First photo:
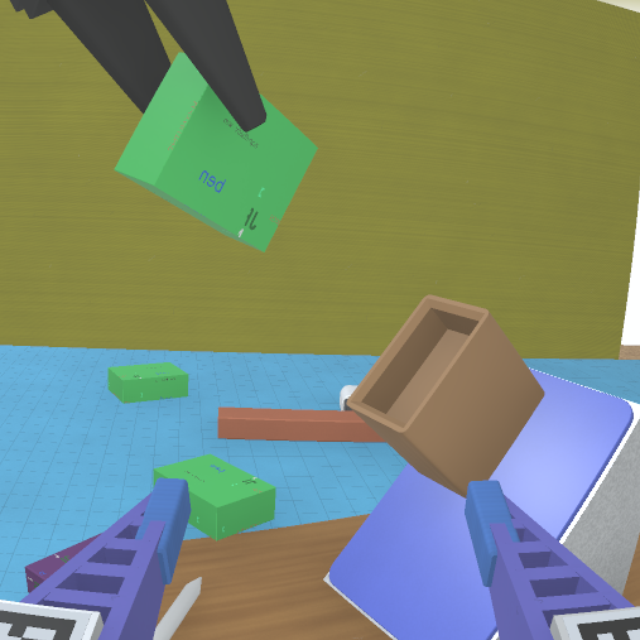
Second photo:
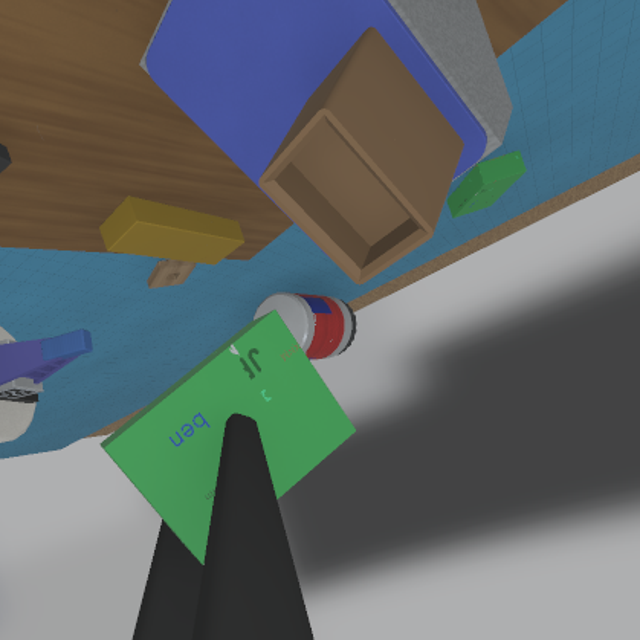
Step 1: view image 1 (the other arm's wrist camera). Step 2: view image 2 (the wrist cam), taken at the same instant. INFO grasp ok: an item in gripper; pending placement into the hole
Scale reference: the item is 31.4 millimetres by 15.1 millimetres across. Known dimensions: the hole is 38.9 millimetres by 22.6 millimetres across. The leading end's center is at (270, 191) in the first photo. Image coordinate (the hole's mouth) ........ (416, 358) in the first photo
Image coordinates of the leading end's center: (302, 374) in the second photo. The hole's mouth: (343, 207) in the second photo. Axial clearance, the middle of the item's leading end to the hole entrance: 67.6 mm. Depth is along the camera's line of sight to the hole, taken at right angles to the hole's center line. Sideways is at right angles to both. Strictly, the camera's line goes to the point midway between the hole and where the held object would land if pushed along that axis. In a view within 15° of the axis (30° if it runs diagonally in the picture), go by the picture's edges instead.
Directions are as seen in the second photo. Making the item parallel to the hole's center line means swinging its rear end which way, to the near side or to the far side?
near side

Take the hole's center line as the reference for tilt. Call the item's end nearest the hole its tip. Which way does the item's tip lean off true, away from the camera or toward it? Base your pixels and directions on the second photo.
Toward

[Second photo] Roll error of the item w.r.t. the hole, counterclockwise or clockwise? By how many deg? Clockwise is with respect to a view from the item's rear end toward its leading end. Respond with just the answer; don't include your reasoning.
0 deg

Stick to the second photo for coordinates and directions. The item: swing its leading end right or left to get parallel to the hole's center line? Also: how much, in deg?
left, 25 deg

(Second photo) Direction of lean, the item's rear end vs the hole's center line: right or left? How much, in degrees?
left, 25 deg

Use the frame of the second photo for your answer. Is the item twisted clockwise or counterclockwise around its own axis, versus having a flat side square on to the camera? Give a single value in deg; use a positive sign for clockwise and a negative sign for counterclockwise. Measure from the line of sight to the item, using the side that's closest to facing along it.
12

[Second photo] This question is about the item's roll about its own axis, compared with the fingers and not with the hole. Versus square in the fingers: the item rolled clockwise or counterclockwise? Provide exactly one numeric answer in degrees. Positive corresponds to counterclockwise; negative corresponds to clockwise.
-19

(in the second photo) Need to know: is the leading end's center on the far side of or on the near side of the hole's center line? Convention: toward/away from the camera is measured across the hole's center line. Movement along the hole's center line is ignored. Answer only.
near side

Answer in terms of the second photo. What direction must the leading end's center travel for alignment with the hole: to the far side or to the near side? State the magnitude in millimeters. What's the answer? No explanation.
far side, 7.5 mm
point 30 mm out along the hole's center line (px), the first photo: (362, 297)
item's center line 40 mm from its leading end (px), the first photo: (178, 124)
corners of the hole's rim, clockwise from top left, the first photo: (427, 303), (476, 317), (402, 420), (357, 398)
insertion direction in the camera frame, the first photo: [0.59, 0.60, 0.54]
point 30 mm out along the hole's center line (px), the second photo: (311, 275)
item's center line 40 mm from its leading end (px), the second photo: (165, 489)
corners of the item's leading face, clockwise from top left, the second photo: (250, 321), (275, 309), (356, 430), (324, 428)
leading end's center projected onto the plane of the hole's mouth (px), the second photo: (380, 195)
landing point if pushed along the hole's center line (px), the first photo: (403, 340)
